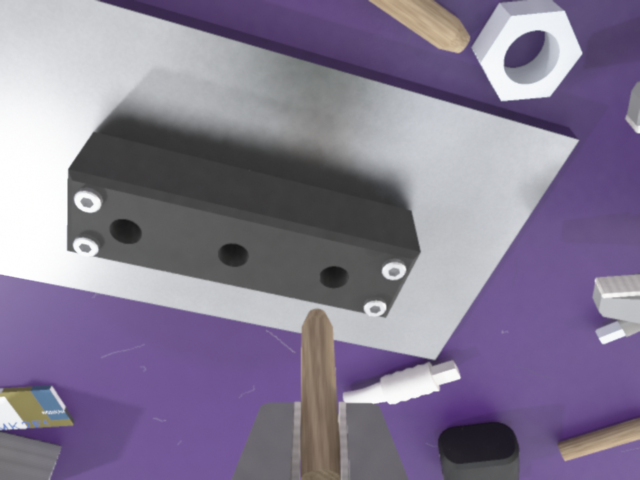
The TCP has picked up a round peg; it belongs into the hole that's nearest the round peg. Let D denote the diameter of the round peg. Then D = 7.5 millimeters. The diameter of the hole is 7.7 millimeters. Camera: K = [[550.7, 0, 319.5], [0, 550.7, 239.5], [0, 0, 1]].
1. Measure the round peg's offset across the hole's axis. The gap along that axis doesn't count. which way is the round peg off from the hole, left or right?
left
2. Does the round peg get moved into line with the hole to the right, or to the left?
right
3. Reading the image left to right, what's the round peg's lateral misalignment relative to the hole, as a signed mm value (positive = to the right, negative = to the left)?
-4 mm
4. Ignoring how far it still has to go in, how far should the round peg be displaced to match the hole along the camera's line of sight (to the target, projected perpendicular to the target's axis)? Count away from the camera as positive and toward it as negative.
-1 mm
